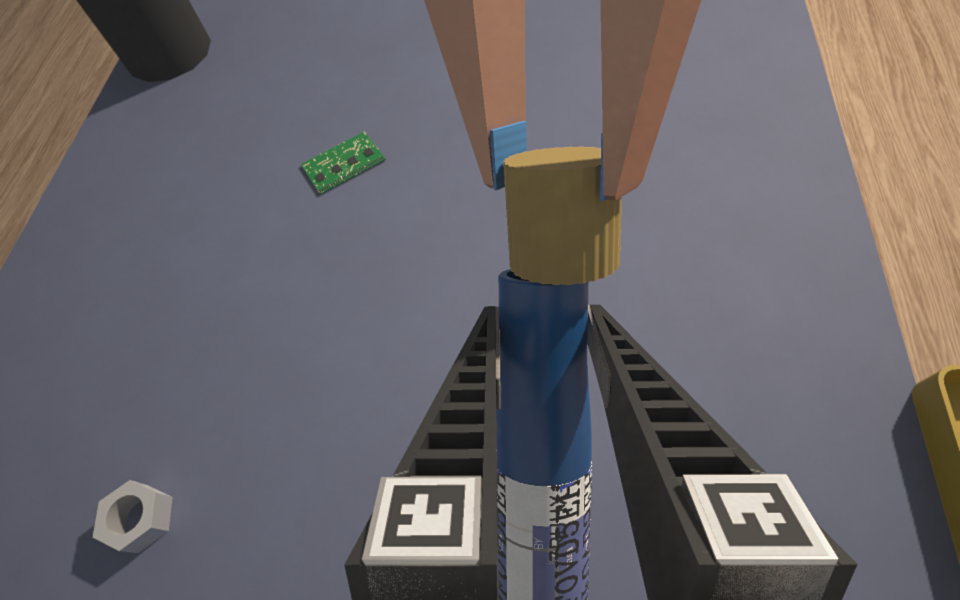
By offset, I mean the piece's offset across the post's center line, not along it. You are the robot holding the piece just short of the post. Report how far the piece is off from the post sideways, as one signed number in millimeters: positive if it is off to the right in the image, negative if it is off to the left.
+6.1 mm
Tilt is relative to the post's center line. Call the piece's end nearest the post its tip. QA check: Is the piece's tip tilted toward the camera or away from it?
The tip is tilted 11° away from the camera.
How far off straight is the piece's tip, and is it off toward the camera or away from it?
11°, away from the camera
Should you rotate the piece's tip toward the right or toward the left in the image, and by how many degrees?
Toward the left, 2°
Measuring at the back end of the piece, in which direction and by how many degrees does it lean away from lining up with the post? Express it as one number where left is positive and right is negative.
+2°
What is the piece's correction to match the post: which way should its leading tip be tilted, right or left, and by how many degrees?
Left, 2 degrees
